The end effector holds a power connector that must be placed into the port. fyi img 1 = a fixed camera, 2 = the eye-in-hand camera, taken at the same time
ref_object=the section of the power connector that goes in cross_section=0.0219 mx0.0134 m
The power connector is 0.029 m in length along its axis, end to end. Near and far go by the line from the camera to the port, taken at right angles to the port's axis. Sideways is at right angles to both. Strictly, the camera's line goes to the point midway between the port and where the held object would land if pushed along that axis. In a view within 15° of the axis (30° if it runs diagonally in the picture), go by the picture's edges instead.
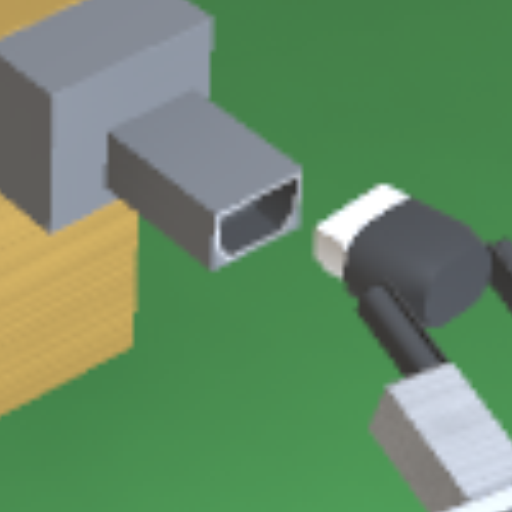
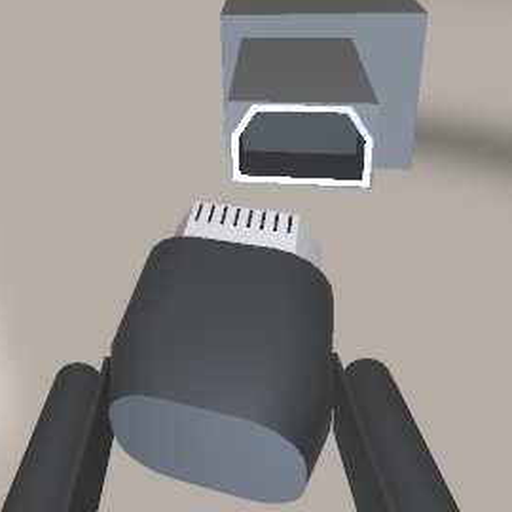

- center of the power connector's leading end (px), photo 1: (348, 229)
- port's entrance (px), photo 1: (257, 220)
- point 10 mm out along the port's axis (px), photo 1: (289, 244)
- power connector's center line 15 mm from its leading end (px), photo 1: (405, 258)
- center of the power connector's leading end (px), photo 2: (247, 239)
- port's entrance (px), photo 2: (300, 145)
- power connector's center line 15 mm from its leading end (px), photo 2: (228, 329)
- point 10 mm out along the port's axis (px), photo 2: (302, 177)
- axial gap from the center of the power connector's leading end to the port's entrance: 18 mm
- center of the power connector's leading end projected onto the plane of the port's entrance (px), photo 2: (253, 171)
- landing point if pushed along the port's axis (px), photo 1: (287, 185)
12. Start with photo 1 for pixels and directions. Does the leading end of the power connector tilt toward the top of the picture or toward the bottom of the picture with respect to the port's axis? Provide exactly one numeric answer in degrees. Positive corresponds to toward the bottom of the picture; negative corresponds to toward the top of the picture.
8.4
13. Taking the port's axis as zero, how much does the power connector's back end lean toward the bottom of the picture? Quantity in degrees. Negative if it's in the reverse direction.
-8.4
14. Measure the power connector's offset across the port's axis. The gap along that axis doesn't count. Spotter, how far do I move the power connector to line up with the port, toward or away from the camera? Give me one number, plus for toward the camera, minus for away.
+1 mm
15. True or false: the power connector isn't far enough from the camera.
False
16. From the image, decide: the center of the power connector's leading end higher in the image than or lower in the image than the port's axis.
higher
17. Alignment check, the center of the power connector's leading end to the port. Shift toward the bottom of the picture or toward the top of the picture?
down
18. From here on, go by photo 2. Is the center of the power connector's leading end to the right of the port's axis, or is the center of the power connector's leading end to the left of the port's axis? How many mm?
8 mm left
